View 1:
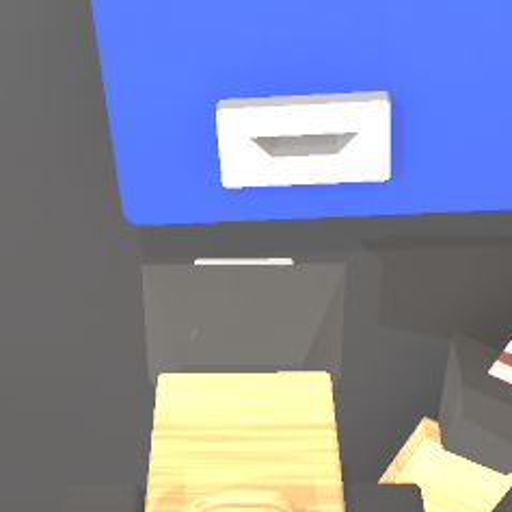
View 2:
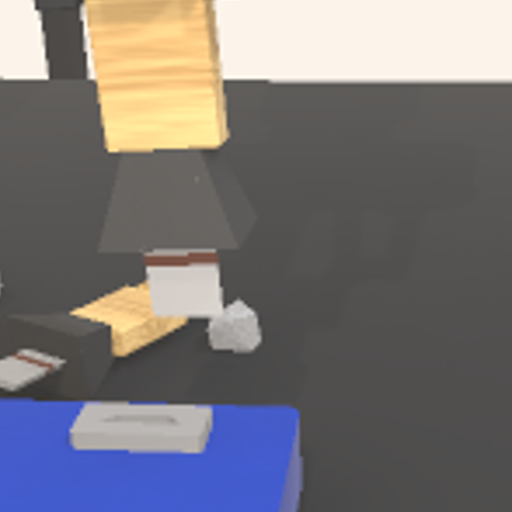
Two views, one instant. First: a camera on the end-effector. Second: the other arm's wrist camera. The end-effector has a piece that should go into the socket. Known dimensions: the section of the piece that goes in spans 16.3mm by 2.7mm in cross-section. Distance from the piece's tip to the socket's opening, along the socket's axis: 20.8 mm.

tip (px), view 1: x=243, y=265
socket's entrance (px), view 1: x=304, y=145
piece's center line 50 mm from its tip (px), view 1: x=244, y=451
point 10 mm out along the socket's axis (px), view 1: x=303, y=169
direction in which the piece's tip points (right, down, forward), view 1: [0.00, -0.60, 0.80]
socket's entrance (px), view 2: x=141, y=418
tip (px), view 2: x=189, y=314
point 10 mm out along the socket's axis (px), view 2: x=137, y=379
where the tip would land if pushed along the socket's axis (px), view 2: x=195, y=397
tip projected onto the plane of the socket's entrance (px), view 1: x=249, y=208

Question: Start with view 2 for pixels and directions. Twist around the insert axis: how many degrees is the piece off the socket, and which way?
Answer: 4°, clockwise

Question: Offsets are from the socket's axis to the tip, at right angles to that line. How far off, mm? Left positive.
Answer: -12.8 mm

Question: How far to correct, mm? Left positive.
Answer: 12.8 mm

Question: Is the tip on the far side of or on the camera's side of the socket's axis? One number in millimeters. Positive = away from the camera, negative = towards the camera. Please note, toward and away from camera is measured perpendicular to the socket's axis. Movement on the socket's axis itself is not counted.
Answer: 9.0

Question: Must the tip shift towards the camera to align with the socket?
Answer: yes

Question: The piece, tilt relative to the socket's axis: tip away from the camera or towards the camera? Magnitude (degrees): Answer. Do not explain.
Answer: towards, 1 deg
